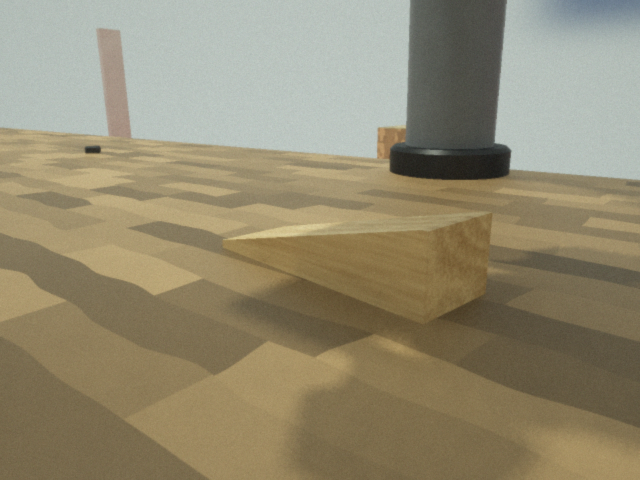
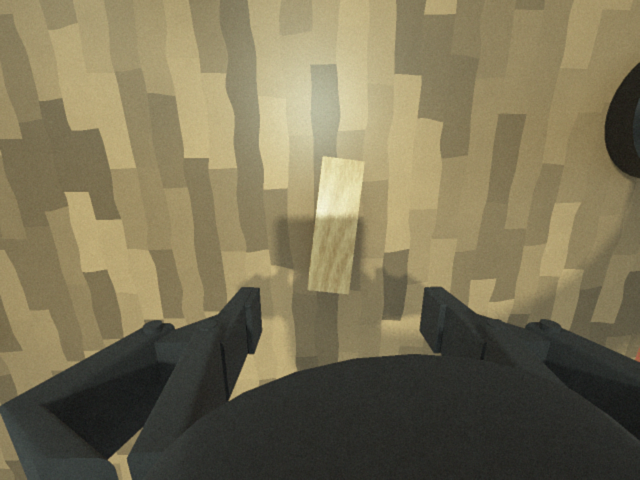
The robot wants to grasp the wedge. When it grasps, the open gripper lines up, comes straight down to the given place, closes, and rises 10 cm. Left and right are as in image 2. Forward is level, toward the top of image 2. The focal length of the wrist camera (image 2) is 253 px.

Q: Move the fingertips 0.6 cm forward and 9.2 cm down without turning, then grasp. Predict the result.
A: It's held firmly, and lifts cleanly.

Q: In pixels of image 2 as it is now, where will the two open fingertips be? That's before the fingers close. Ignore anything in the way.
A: (286, 237) and (373, 237)

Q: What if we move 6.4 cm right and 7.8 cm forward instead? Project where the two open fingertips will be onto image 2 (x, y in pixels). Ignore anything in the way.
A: (443, 96) and (638, 97)

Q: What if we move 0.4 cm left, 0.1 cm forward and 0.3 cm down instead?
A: (252, 303) and (407, 303)

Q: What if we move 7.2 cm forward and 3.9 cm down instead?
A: (269, 133) and (404, 134)
